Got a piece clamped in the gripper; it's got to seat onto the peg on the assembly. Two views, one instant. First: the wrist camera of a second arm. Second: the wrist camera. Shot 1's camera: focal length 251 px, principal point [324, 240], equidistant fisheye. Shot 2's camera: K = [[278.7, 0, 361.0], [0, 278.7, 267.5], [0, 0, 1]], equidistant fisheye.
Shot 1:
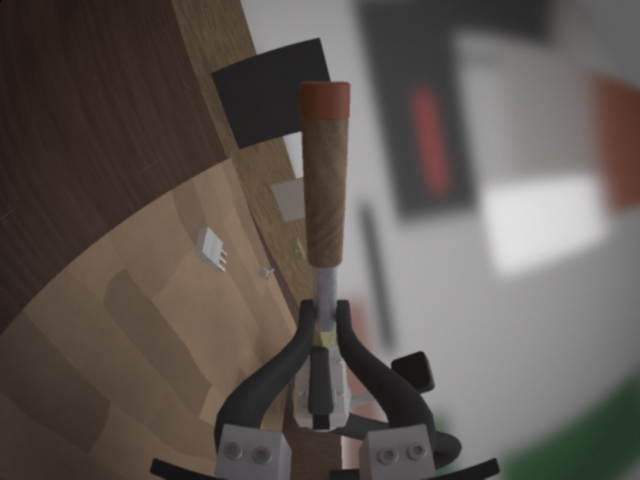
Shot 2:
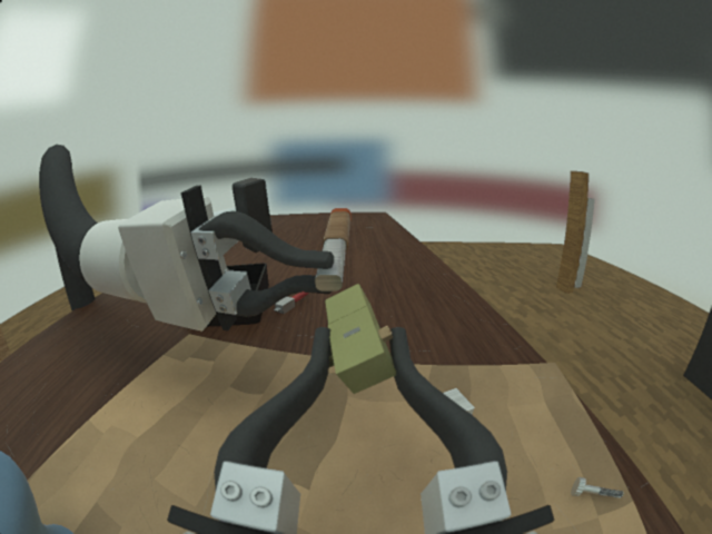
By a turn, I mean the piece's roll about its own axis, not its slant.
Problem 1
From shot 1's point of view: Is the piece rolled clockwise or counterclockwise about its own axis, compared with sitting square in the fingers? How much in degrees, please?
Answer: clockwise, 25.1 degrees

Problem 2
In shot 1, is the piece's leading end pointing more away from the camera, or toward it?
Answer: toward

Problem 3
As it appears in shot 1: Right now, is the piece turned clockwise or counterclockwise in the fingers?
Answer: clockwise
